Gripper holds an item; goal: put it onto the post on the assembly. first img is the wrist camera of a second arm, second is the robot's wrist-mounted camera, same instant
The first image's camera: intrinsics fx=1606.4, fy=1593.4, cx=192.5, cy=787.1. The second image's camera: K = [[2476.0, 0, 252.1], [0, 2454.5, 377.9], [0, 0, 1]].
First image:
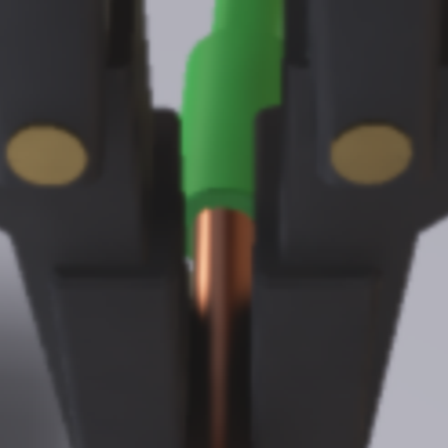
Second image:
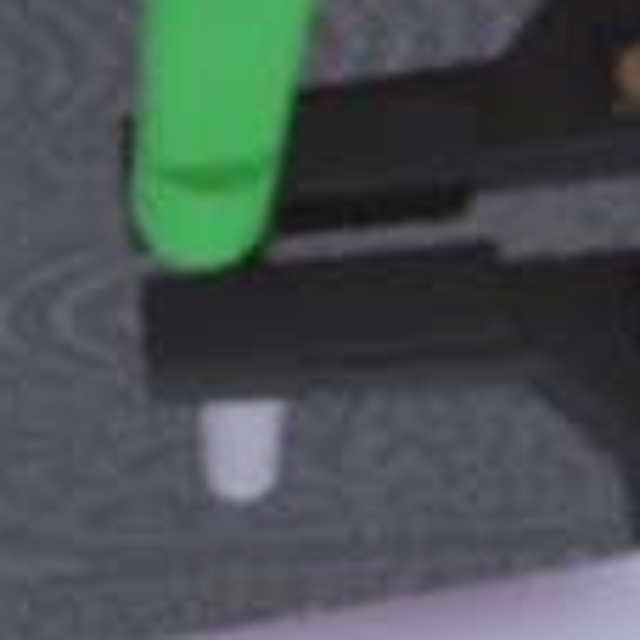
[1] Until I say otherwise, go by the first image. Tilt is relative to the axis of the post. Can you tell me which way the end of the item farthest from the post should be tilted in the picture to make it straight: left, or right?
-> Left

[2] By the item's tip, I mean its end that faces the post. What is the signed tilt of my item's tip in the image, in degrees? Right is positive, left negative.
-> -4°

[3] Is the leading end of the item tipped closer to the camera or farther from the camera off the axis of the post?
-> farther

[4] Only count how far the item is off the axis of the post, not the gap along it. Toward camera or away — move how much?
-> 4 mm toward the camera.

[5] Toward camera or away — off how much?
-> 4 mm away from the camera.
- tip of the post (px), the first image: [223, 231]
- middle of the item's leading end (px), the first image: [227, 233]
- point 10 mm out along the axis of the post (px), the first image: [225, 142]
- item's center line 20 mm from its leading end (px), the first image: [245, 56]
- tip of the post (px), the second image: [248, 211]
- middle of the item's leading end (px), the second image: [200, 203]
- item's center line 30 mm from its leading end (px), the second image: [218, 61]
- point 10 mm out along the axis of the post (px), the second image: [249, 179]
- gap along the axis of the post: 3 mm
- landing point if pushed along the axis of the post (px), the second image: [200, 214]
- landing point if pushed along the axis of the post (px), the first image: [227, 263]

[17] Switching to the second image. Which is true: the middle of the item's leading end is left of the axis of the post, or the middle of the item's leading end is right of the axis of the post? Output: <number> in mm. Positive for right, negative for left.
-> -4

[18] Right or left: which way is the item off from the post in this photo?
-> It's off to the left.

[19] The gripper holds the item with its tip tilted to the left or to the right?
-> The tip is tilted to the left.

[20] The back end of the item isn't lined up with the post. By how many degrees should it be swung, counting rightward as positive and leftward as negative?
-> -3°
